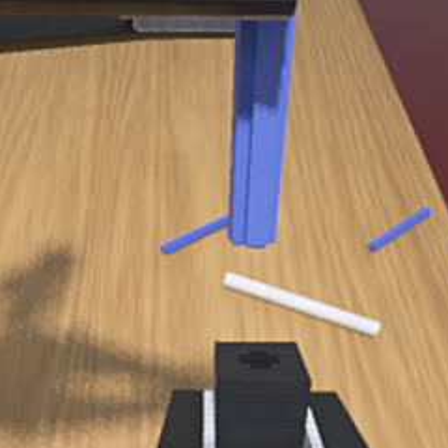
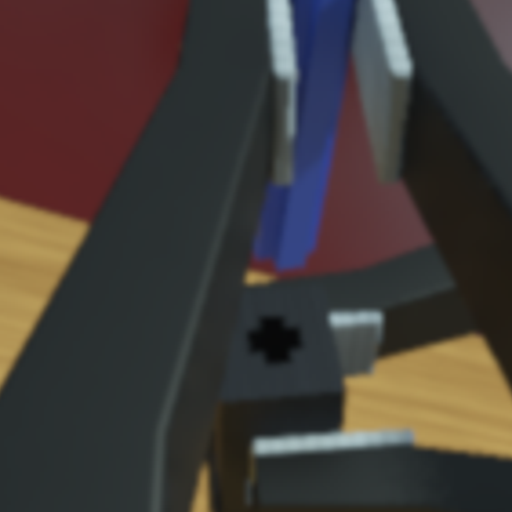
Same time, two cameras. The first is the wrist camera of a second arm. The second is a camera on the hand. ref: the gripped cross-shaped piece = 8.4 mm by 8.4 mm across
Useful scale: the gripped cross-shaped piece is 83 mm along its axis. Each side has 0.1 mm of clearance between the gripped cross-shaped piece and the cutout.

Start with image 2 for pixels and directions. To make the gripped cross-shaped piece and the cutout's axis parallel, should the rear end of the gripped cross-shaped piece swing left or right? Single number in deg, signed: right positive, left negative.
-5

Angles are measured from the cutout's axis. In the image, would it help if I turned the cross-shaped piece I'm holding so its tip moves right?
Yes

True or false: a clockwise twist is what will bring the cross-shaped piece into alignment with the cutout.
True

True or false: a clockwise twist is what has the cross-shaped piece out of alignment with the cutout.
False

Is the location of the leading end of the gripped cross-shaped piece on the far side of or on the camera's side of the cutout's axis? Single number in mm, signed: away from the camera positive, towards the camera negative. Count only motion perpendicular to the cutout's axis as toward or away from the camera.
-3.1

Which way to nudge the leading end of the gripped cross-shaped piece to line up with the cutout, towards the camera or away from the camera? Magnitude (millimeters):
away, 3.1 mm
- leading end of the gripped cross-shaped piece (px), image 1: (250, 242)
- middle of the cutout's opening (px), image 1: (259, 359)
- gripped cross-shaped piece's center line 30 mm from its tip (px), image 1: (262, 56)
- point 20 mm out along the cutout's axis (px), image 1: (265, 268)
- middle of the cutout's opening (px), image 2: (274, 339)
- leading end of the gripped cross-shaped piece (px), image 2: (280, 246)
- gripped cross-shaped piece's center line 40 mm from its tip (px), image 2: (317, 19)
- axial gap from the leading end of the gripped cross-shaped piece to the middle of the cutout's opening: 25.1 mm
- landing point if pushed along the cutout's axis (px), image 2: (277, 357)
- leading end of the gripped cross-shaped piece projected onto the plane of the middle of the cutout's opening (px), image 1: (244, 359)
